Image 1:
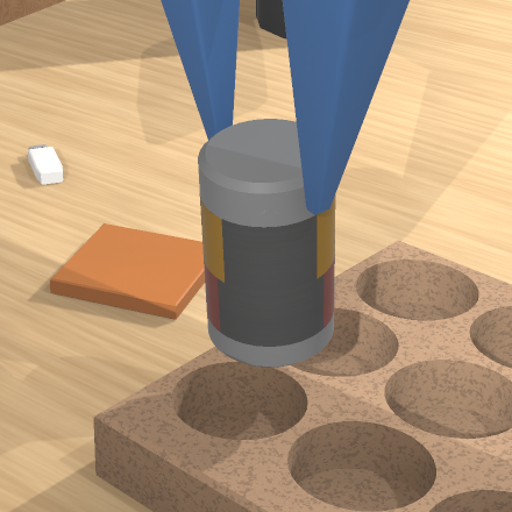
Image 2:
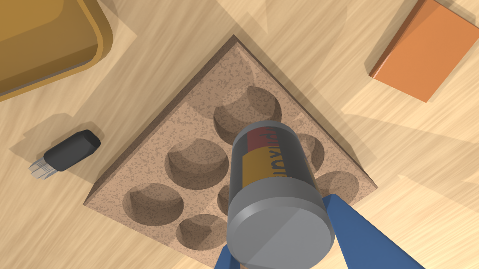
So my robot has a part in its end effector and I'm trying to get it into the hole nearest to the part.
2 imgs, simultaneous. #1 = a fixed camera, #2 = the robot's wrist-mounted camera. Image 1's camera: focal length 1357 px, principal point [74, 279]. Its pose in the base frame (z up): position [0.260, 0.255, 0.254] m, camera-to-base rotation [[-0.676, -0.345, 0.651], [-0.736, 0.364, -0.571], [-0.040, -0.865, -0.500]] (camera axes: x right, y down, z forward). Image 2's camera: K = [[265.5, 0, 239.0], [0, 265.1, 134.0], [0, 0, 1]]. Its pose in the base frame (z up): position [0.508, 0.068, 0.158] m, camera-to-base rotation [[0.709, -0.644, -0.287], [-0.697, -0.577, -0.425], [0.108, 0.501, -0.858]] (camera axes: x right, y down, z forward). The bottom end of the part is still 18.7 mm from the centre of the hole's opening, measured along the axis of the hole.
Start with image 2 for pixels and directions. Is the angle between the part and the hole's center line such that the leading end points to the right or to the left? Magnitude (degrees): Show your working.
Leading end at [265, 149]
50 mm back along its center line: [276, 218]
If it were straight, that would be at [291, 223]
The difference has a component of 12.5 px to the left
At about 2.72 px/mm, that's 12.5 / 2.72 = 4.6 mm
Its back end leans asin(4.6 / 50) = 5° that way, so its leading end points to the right
=> 5 degrees right
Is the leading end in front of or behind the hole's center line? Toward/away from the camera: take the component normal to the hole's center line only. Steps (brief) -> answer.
Image 2: leading end at [265, 149], hole at [247, 119]
Image 1: leading end at [270, 331], hole at [239, 399]
Let g be the gap along the axis, d the offset away from image 2's camera, and s the offset to the right in image 2
s ≈ 4.2 mm
In image 2 it looks 18.4 mm out along the axis: 0.47 g + 0.88 d - 0.03 s = 18.4
In image 1 it looks 19.9 mm out along the axis: 0.82 g + 0.22 d + 0.53 s = 19.9
Solving: g = 18.6 mm, d = 11.1 mm
=> behind
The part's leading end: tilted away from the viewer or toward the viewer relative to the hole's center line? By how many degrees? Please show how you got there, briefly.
If it were straight, the part would be seen about 36° from end-on
It's seen about 30° from end-on
Its back end leans 36 - 30 = 6° toward the viewer, so its leading end points away from the viewer
=> 6 degrees away
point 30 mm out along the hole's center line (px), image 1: [241, 311]
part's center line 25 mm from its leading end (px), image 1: [268, 261]
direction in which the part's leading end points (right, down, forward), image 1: [0.11, 0.80, 0.59]
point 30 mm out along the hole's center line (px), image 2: [256, 147]
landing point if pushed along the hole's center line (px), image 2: [259, 132]
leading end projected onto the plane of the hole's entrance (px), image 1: [268, 384]
